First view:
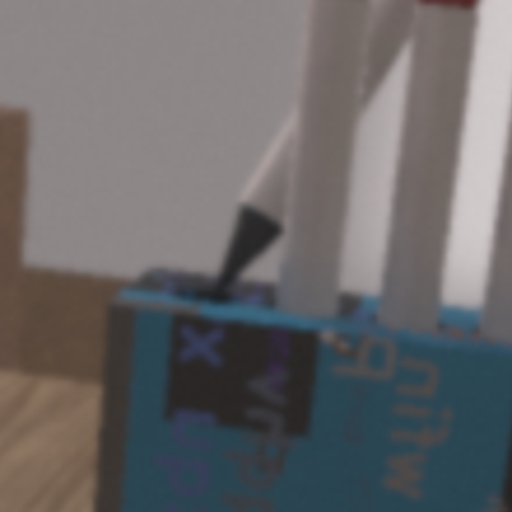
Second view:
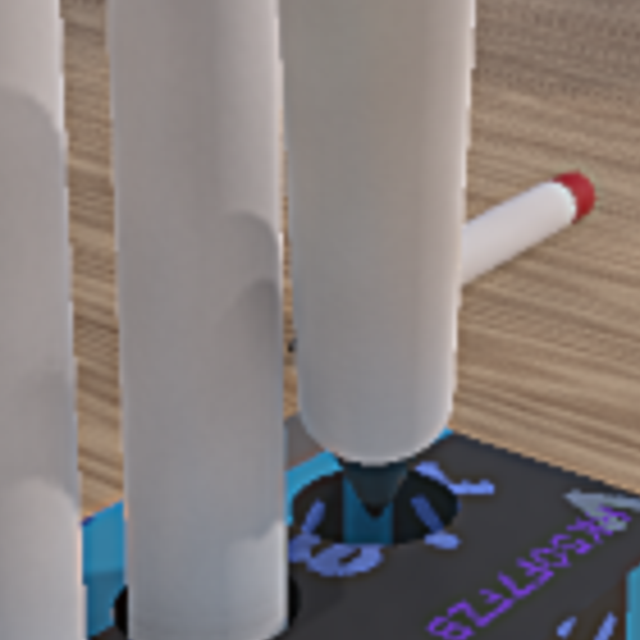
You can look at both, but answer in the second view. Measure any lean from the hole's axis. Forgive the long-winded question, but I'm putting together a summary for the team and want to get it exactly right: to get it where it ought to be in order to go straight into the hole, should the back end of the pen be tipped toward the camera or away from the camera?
Away

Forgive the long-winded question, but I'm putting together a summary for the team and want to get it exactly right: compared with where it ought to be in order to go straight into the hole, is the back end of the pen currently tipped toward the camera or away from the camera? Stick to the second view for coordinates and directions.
Toward

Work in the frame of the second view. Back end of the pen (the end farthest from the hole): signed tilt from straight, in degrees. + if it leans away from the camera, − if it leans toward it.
-32°

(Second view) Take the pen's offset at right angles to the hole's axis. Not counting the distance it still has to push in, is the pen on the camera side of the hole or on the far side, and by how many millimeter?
On the camera side, 2 mm.
